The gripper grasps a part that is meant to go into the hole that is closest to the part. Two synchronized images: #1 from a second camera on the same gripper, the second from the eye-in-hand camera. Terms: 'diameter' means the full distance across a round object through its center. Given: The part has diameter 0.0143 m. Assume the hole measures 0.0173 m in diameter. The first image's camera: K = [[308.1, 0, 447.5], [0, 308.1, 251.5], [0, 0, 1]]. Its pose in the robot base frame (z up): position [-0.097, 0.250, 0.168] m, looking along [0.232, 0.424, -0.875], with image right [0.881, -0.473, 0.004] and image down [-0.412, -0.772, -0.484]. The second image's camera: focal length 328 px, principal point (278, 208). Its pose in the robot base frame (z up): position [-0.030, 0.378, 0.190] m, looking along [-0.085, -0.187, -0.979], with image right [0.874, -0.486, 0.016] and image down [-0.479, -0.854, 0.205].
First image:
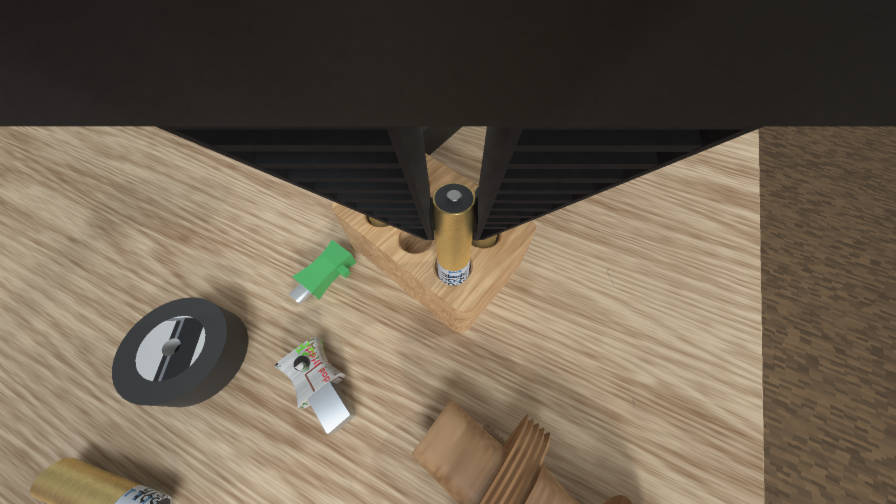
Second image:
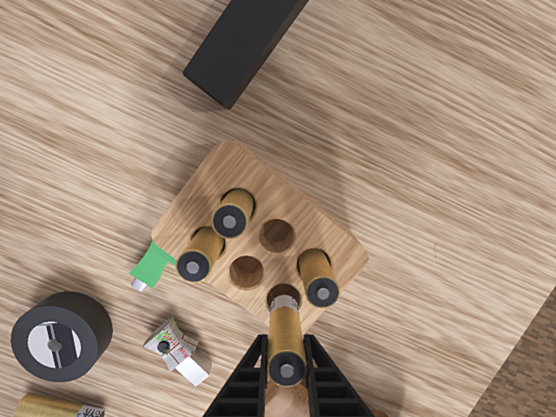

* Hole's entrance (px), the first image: (452, 265)
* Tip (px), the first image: (453, 272)
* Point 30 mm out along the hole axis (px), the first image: (454, 230)
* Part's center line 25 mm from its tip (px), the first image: (453, 241)
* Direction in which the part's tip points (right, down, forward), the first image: [0.01, 0.54, 0.84]
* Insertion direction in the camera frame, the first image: [0.00, 0.48, 0.88]
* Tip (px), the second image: (284, 308)
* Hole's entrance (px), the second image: (283, 300)
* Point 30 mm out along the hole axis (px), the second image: (285, 334)
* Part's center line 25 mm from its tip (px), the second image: (285, 333)
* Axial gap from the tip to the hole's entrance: 0.6 mm
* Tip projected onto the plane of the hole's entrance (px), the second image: (284, 307)
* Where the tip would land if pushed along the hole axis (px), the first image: (453, 272)

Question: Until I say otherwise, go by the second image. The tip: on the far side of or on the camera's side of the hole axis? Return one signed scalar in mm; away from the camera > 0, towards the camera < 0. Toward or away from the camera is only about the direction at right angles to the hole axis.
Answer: 4.0

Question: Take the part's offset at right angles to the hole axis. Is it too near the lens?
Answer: No

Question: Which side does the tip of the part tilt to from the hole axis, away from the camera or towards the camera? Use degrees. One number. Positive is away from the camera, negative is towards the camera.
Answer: 4

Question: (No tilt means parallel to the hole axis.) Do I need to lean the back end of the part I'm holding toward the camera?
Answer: No.
